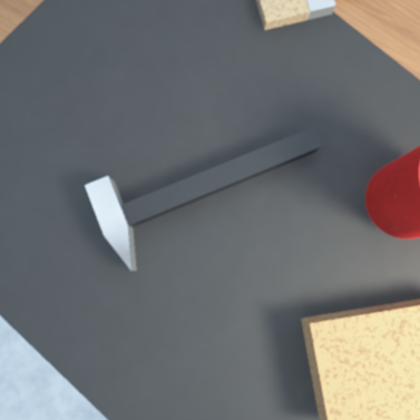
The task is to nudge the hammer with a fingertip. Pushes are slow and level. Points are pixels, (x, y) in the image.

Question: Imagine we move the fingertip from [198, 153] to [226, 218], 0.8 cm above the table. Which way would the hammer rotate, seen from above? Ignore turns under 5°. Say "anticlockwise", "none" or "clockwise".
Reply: clockwise
